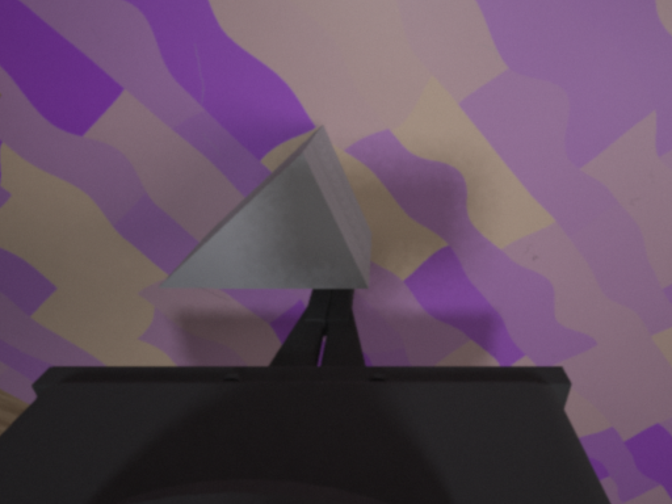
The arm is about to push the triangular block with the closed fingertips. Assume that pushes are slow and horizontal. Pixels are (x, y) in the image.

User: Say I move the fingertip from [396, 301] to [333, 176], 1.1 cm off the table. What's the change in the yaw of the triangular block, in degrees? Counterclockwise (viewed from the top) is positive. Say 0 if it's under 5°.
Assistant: 51

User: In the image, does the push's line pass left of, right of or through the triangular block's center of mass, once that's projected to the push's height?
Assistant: Right of it

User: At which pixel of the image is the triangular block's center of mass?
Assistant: [289, 220]

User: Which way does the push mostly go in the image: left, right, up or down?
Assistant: up
